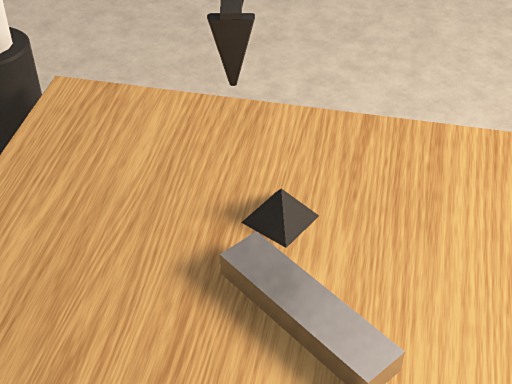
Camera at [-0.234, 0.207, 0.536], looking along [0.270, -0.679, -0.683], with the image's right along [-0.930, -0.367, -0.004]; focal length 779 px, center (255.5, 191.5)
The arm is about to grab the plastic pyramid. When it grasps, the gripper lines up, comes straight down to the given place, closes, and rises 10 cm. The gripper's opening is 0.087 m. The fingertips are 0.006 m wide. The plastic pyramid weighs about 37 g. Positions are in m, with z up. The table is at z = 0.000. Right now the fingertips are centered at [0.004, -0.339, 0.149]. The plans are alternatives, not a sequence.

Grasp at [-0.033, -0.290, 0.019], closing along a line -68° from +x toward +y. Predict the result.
A finger hits the steel bar on the way in.

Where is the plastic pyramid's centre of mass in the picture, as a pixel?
[280, 211]

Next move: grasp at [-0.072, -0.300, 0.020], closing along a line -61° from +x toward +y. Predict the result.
It slips out of the fingers as they lift.
